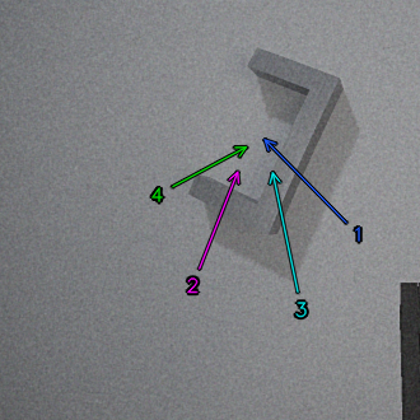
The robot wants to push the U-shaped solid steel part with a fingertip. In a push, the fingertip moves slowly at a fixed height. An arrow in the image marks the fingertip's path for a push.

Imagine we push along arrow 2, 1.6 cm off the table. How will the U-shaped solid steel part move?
It slides, and turns clockwise by about 5° (seen from above).
